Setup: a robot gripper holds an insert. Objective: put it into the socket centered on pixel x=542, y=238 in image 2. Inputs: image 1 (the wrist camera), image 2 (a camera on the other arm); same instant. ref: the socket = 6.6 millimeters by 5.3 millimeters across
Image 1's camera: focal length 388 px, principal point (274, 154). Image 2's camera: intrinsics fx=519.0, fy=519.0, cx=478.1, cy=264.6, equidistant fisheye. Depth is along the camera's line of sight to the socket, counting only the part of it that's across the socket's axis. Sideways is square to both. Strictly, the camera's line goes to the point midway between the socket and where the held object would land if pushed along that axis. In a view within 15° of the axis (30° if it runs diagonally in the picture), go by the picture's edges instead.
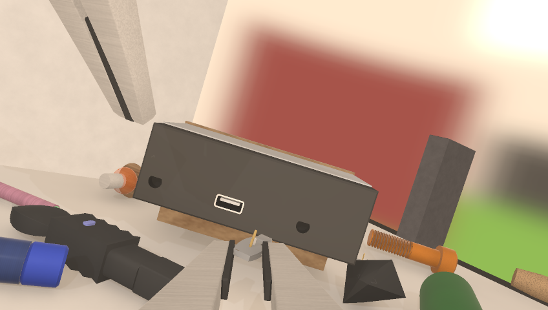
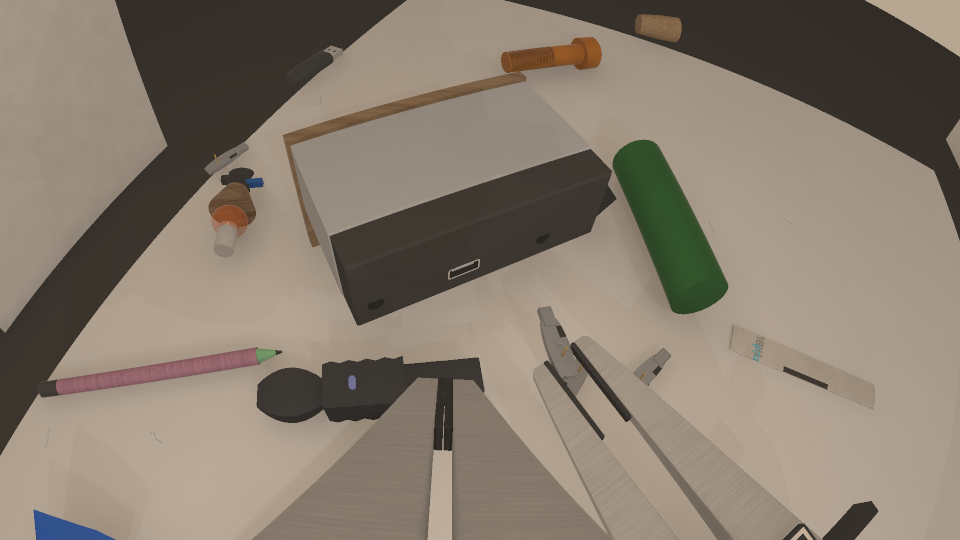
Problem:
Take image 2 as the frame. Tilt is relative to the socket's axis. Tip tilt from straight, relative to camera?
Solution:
9.1° away from the camera.
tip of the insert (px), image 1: (265, 239)
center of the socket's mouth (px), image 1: (302, 226)
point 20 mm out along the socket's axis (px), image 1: (305, 238)
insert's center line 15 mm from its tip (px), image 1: (254, 246)
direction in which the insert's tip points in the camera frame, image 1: [0.25, 0.04, 0.97]
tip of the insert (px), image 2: (543, 309)
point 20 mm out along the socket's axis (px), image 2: (569, 273)
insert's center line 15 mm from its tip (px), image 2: (556, 342)
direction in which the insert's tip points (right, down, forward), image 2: [-0.23, -0.77, 0.59]
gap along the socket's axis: 28 mm
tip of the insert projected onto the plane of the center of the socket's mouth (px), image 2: (507, 257)
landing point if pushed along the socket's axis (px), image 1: (267, 223)
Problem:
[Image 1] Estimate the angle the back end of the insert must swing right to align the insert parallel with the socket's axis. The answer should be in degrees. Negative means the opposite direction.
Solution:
14.1
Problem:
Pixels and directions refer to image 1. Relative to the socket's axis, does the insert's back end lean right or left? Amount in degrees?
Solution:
14.1° left
